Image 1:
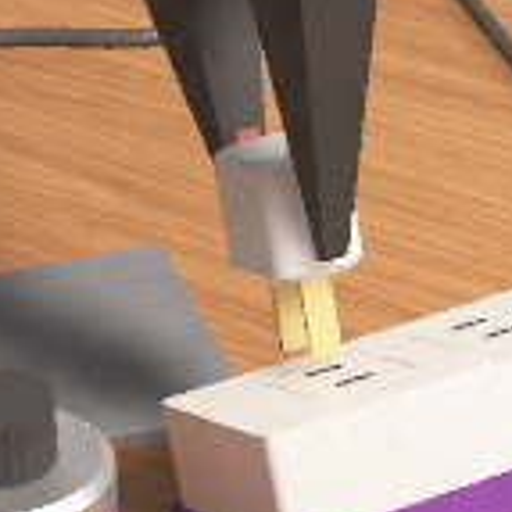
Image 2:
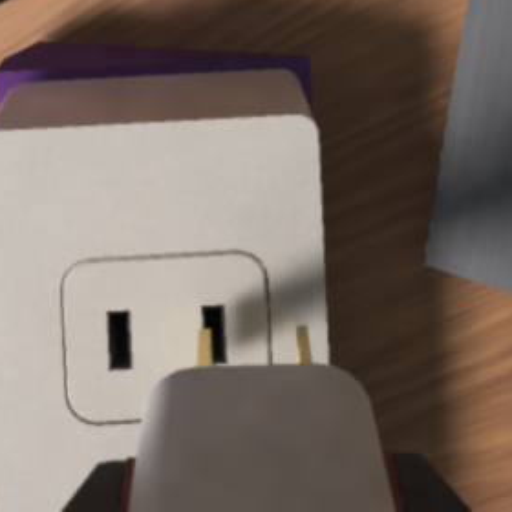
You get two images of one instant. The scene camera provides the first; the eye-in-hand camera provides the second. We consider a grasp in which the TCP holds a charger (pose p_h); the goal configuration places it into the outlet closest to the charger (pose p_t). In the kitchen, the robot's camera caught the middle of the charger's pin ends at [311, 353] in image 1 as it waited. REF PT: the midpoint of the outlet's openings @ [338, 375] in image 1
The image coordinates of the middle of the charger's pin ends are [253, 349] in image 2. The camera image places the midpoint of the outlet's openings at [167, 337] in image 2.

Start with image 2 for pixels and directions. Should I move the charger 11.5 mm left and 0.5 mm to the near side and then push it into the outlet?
Not yet. Swing the charger's back end 2° right, pivoting on its tip. Then make that move, and guide it straight in.

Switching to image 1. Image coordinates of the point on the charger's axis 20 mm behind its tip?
[295, 254]

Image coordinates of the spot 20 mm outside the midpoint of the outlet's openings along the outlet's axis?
[318, 274]

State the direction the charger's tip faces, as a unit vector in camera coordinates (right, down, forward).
[0.15, 0.95, 0.28]

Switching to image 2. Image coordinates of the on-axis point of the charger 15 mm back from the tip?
[257, 431]

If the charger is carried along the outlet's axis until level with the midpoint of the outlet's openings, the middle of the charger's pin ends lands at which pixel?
[252, 337]

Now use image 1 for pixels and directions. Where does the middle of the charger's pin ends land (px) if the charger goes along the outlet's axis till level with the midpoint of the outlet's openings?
[314, 366]
